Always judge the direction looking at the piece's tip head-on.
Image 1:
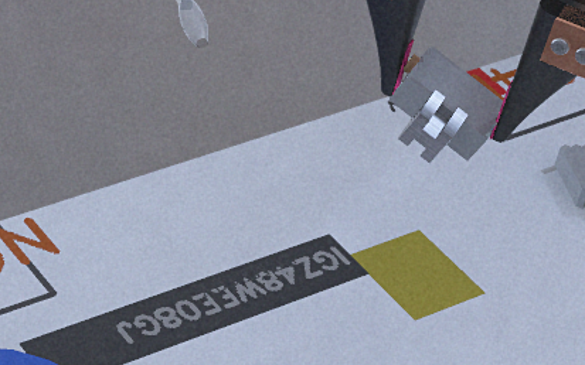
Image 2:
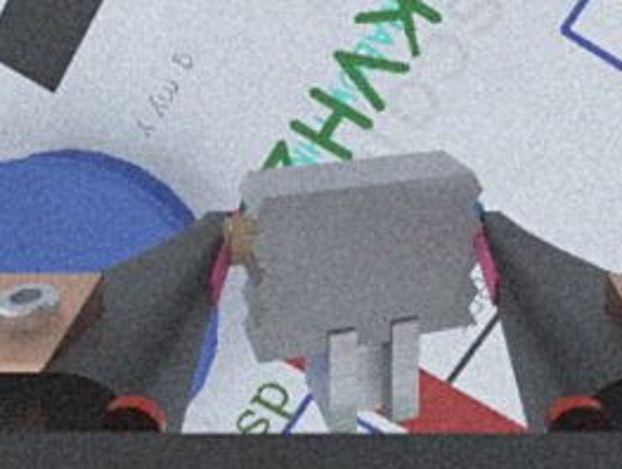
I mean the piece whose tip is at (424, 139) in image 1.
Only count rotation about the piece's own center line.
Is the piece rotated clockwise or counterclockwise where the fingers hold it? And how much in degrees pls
Clockwise, 19 deg

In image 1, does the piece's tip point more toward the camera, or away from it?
Toward

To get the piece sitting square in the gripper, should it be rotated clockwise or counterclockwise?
Counterclockwise
